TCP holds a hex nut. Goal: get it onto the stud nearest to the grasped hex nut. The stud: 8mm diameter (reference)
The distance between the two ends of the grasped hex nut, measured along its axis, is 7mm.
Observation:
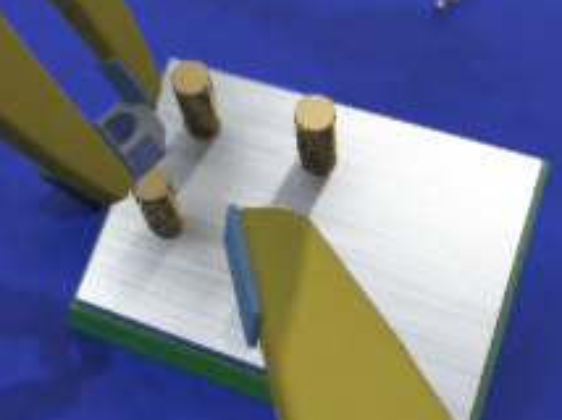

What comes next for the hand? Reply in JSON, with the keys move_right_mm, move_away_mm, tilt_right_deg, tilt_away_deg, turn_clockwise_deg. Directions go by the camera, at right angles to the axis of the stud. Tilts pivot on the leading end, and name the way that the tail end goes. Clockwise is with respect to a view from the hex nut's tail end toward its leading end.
{"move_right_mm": 0.1, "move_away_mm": 0.0, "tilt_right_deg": 12, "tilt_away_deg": -28, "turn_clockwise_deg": 0}
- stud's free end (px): [149, 181]
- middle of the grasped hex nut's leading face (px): [135, 154]
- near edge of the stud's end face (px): [156, 198]
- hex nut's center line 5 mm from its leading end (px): [121, 137]
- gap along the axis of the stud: 15.5 mm
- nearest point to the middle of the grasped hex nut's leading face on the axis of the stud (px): [136, 153]
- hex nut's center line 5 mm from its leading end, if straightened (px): [131, 144]
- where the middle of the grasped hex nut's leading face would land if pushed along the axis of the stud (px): [148, 182]
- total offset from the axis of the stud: 0.2 mm
